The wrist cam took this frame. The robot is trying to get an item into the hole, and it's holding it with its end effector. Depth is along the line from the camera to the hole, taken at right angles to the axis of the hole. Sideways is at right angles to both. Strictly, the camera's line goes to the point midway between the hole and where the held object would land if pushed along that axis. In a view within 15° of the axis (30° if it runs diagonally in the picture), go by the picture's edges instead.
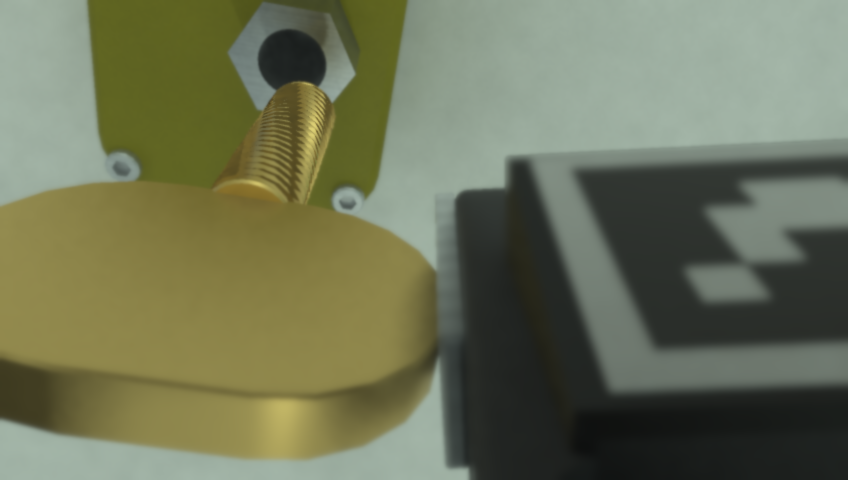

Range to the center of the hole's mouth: 11.6 cm
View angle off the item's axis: 21.2 deg
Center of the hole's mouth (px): [292, 63]
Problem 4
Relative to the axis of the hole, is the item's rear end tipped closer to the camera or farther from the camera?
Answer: Closer
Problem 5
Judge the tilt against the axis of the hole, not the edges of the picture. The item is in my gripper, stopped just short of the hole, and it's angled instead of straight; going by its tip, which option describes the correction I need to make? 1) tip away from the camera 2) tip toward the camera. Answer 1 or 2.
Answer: 2
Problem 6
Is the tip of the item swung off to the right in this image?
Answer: Yes.
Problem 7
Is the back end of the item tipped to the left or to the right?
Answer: left
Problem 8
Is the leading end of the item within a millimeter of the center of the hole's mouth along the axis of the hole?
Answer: No
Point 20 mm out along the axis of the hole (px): [270, 110]
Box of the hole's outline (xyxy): [257, 29, 326, 96]
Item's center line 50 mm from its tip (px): [204, 310]
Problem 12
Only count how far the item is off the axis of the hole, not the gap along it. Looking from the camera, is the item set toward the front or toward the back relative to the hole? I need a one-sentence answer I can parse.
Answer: It is set toward the back.
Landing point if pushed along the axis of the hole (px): [314, 78]
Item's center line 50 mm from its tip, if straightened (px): [222, 340]
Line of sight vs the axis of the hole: 20.7 deg
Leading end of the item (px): [302, 113]
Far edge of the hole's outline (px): [280, 93]
